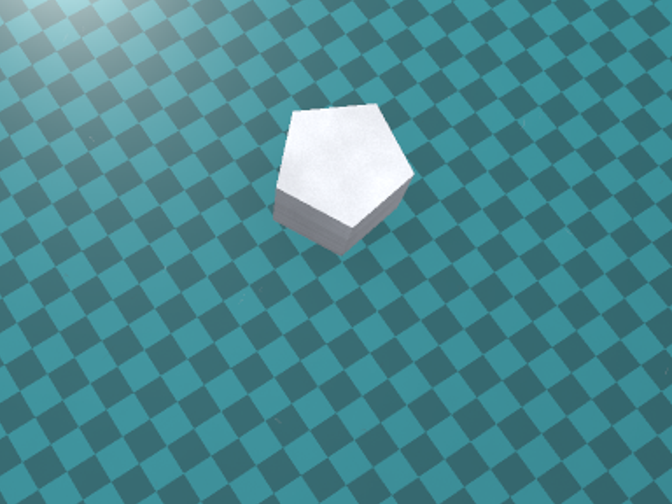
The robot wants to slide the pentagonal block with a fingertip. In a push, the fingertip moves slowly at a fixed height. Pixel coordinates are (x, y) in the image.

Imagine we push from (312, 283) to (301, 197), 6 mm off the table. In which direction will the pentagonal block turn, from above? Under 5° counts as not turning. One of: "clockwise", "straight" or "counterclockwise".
clockwise
